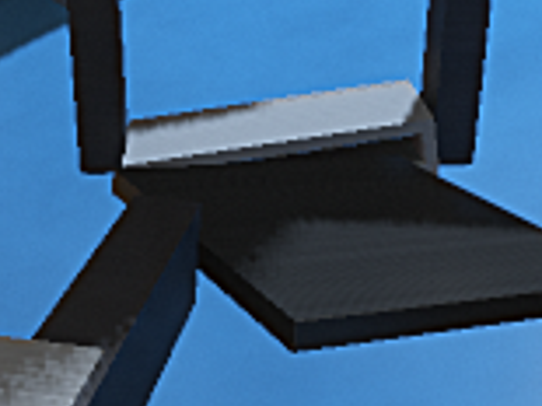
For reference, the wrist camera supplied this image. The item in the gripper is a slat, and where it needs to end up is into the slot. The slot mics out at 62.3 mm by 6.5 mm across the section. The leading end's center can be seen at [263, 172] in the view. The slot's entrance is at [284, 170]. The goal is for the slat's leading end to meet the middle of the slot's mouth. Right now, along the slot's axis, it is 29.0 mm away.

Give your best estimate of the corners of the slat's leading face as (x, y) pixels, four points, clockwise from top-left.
[112, 168], [396, 155], [394, 176], [112, 193]
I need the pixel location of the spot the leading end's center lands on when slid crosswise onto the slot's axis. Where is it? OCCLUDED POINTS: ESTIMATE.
[295, 217]
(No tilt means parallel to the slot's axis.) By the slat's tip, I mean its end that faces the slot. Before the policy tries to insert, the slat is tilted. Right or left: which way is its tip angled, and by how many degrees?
Left, 21 degrees
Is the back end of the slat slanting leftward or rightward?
It slants rightward.
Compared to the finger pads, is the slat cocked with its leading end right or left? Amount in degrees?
33 degrees left
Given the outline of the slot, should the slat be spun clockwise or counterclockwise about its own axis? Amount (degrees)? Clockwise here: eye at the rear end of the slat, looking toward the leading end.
13 degrees counterclockwise
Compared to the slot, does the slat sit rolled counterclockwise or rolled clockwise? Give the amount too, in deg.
13 degrees clockwise
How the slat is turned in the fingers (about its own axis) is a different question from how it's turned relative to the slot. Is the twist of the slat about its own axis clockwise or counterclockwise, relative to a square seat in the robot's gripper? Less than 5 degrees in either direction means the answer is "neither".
neither
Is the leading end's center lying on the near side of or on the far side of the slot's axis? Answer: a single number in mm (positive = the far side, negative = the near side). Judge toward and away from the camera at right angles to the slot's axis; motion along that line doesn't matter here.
-10.5
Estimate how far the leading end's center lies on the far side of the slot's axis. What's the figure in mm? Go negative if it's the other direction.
-10.5
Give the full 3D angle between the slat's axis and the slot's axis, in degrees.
21
